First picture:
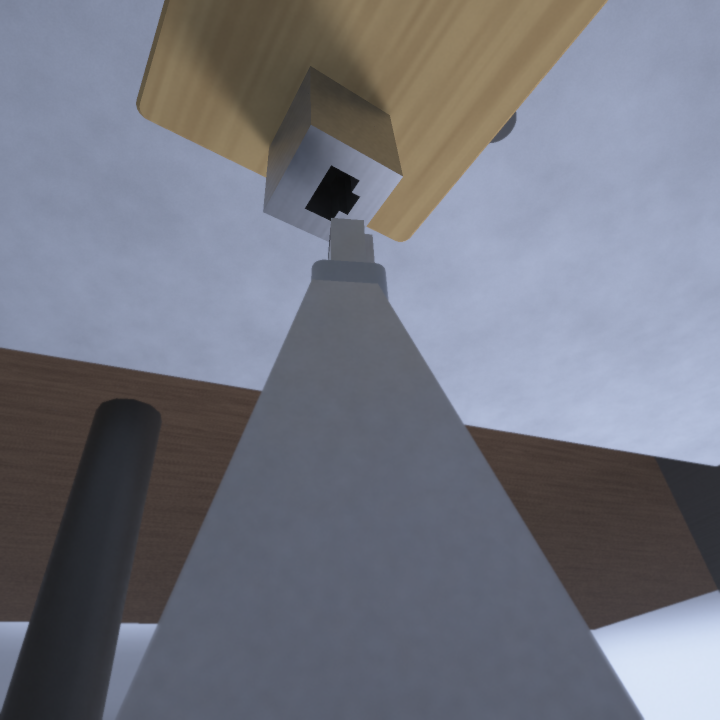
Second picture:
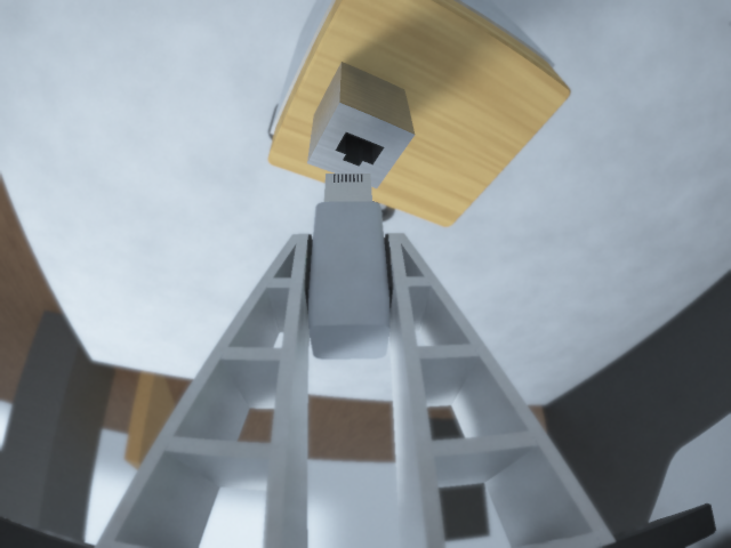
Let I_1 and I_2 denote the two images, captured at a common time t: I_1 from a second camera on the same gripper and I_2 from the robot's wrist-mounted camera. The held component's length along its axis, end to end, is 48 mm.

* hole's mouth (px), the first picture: [331, 194]
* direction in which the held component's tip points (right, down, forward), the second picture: [-0.03, -0.77, 0.63]
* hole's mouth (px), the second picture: [359, 148]
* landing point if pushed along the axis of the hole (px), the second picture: [348, 156]
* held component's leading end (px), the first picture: [345, 241]
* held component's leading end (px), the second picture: [348, 182]
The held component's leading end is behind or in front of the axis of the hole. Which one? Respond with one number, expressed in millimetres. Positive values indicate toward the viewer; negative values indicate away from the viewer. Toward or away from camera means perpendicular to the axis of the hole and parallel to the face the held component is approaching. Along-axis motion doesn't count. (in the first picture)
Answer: -3.6
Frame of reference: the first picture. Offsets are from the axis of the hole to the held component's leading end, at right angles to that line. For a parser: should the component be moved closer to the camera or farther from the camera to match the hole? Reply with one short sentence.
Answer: It should be moved closer to the camera.
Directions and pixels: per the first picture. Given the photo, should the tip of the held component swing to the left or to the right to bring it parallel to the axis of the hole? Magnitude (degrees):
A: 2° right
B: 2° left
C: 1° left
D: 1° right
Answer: B
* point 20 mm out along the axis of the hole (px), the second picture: [361, 195]
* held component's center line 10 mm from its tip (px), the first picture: [345, 273]
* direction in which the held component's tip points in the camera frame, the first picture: [-0.03, -0.77, 0.63]
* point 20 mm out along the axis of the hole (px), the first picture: [334, 253]
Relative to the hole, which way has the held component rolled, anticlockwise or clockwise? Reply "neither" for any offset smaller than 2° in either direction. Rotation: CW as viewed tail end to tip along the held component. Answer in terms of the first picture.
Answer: anticlockwise
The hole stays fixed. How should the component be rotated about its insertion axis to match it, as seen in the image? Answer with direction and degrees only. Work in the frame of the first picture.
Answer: clockwise 26 degrees
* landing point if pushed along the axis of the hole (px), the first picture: [342, 208]
